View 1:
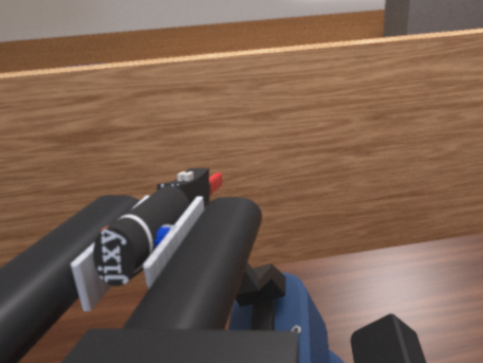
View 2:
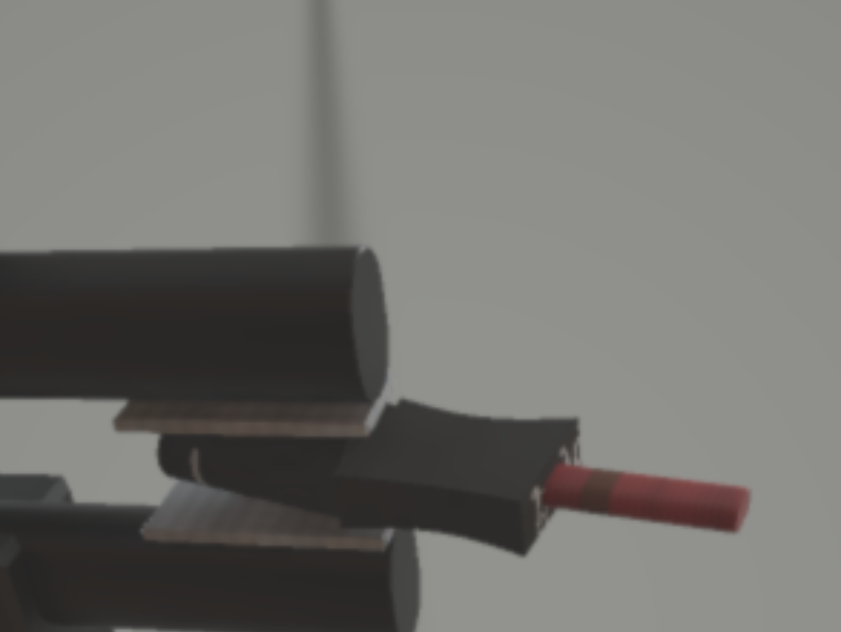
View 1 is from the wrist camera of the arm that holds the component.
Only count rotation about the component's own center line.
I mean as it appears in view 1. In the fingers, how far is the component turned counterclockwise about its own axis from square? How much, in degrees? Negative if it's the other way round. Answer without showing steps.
0
